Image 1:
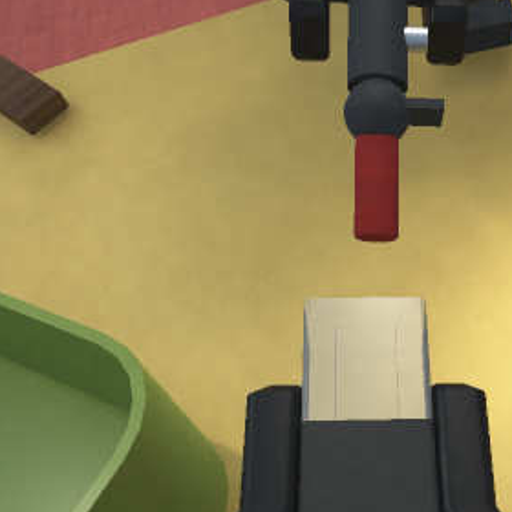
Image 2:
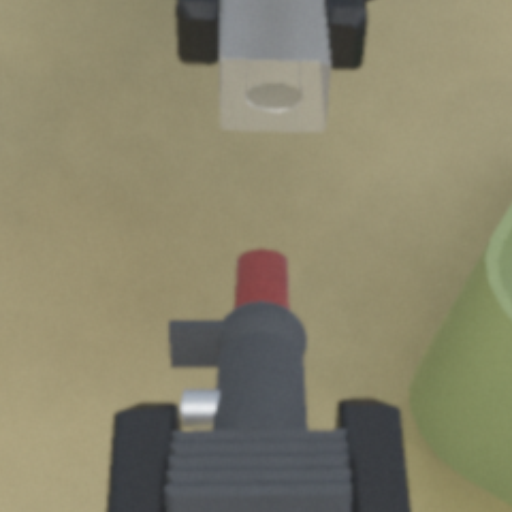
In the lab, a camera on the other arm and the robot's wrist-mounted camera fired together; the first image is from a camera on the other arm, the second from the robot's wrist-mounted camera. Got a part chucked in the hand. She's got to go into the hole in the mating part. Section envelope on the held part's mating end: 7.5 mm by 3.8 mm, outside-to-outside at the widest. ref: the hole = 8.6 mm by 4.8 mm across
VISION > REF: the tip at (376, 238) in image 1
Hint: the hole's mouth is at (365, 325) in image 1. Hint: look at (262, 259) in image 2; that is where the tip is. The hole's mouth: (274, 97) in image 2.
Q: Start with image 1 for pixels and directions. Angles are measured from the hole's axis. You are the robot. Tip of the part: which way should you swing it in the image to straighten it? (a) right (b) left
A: a

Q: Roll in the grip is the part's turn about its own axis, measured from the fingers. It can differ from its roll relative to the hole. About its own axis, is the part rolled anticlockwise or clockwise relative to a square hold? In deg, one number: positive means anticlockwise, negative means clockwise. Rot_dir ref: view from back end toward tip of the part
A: 0

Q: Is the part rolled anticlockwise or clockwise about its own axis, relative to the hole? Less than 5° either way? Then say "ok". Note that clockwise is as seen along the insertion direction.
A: ok

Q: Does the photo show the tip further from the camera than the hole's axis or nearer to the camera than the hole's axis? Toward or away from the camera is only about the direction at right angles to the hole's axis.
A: Further

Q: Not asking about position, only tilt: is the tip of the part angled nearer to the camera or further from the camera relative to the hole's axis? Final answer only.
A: Further

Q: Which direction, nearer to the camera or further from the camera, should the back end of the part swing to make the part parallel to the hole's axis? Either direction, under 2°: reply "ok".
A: Further
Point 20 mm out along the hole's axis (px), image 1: (363, 221)
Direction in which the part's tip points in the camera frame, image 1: [0.00, 0.98, -0.21]
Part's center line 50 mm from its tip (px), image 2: (259, 473)
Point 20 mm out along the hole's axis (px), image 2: (278, 183)
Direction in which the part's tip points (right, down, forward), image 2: [-0.06, -0.55, 0.83]
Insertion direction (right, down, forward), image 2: [-0.07, -0.79, 0.61]
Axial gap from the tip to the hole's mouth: 25.3 mm
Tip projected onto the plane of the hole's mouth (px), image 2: (259, 148)
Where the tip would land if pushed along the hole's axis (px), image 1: (379, 363)

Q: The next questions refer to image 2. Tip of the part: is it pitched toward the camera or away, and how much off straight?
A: Away, 19°

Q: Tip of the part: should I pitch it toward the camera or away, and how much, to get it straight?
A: Toward, 19°
